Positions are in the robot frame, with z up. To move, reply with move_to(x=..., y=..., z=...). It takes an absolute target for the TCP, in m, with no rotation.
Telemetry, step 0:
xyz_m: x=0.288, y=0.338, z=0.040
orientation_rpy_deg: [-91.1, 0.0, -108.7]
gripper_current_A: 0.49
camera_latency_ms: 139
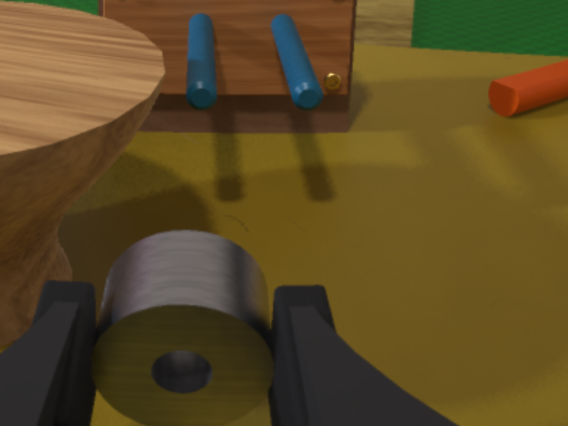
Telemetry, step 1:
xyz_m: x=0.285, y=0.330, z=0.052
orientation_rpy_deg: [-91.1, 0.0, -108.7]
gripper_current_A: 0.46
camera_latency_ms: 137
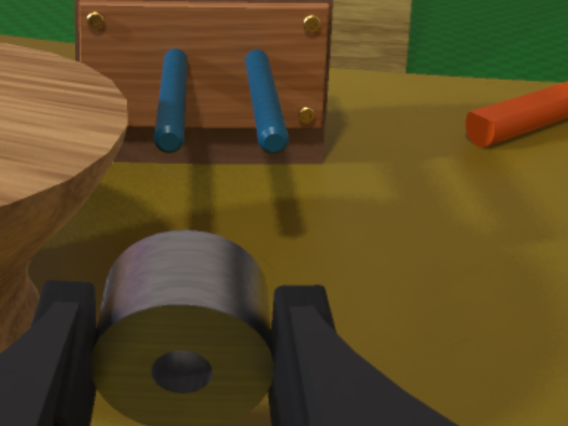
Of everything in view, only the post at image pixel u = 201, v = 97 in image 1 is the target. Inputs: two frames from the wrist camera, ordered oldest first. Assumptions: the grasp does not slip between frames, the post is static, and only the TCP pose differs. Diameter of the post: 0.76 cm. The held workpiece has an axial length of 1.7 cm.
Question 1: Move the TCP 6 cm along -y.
move_to(x=0.285, y=0.270, z=0.052)
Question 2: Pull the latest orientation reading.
[-91.1, 0.0, -108.7]
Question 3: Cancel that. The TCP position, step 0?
x=0.288, y=0.338, z=0.040
